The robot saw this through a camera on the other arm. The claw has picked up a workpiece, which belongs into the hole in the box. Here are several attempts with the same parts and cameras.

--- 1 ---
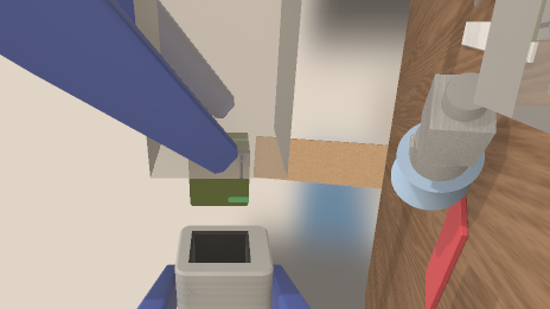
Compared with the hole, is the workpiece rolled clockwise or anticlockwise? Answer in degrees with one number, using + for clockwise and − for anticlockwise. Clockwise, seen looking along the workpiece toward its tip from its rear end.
0

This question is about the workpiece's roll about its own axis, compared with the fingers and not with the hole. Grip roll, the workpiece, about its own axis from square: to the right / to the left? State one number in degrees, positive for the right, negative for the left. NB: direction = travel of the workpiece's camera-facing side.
0

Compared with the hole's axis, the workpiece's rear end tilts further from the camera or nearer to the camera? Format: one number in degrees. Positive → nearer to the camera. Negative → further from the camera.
0

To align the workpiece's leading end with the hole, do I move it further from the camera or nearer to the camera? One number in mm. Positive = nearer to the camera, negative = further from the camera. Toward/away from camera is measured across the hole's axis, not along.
0.0

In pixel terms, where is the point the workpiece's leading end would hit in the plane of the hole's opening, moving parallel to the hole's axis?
(219, 246)

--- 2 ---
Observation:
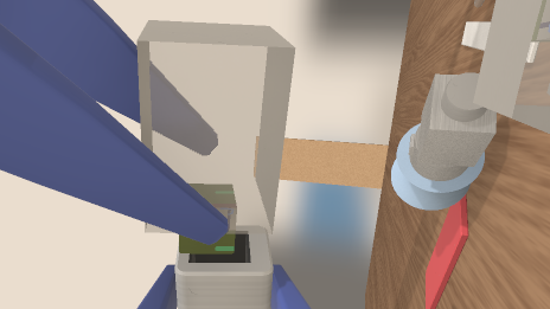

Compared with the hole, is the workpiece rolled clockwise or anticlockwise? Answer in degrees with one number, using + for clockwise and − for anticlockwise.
-4

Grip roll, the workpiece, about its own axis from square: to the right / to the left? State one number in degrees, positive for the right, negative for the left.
-1

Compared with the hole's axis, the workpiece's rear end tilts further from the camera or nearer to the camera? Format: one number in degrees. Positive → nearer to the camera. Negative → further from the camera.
-1

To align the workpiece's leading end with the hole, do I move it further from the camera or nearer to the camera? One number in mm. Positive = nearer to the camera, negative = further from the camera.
-0.4

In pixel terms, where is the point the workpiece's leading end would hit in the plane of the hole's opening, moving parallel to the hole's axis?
(205, 246)

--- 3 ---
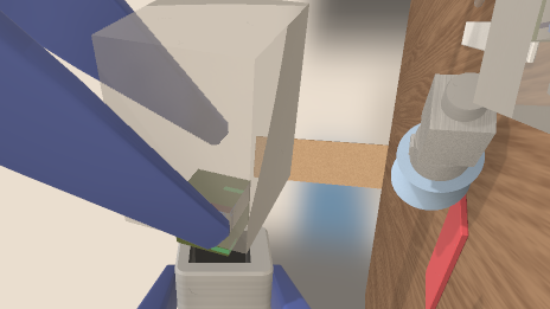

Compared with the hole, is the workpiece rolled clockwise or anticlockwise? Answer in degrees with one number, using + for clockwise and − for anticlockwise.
22

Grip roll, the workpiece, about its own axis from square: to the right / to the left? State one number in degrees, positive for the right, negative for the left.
-22

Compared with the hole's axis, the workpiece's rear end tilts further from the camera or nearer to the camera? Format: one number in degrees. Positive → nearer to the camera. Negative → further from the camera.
9

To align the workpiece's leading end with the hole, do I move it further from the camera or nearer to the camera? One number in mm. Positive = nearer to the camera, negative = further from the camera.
-6.9

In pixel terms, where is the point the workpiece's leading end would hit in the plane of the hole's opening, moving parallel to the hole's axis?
(213, 255)

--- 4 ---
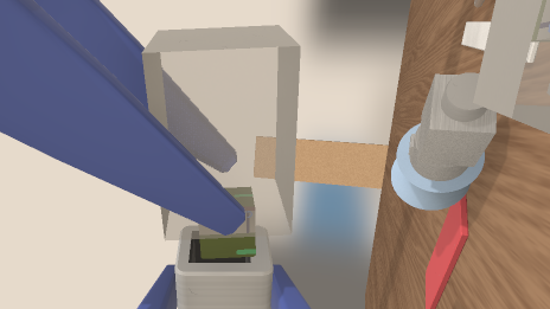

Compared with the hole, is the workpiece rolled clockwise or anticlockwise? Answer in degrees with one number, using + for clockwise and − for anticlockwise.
-2

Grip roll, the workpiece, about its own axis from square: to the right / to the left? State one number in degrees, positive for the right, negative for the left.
0

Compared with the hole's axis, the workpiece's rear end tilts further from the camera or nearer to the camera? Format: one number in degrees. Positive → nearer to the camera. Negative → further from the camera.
-1

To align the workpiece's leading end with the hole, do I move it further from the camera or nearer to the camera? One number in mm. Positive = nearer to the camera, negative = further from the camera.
-1.4

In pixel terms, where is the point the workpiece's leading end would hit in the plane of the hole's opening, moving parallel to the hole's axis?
(227, 248)

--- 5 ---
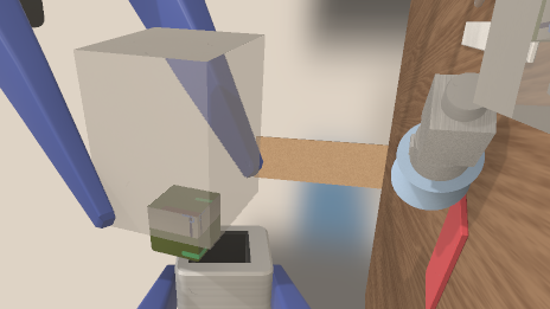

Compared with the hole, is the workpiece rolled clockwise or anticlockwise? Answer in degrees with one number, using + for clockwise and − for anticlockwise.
23

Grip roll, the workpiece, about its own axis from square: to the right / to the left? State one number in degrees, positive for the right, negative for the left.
30

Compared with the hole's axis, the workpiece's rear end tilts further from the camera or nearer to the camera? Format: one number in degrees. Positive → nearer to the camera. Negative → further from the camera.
0

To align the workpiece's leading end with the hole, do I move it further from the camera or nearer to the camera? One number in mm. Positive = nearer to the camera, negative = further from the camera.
2.2

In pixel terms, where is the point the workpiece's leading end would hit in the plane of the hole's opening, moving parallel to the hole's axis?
(187, 244)

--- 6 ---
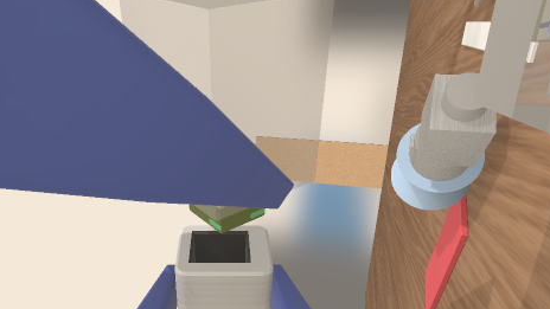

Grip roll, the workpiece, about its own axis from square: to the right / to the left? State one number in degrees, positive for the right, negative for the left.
0

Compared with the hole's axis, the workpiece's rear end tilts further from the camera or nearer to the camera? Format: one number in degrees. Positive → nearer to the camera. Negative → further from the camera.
3

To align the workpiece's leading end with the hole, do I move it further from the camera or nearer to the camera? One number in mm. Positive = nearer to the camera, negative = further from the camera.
-0.2

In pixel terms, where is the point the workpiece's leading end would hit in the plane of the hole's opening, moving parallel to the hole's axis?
(226, 246)

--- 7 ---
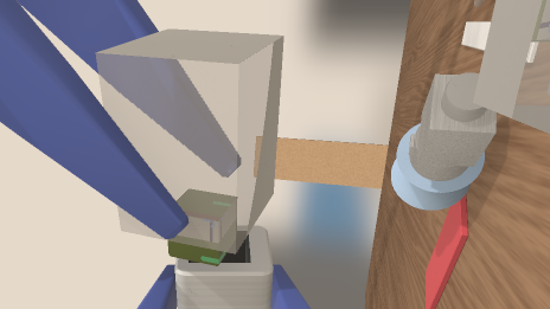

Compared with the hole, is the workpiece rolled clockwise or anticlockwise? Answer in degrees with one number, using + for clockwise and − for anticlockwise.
20

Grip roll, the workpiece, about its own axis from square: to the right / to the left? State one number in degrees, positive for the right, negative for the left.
0

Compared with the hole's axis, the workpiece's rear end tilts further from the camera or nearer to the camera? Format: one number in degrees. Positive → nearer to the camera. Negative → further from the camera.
0

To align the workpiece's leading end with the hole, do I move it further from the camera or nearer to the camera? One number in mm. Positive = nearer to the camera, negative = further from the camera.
-1.6

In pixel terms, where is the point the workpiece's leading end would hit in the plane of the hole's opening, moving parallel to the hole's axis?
(203, 248)
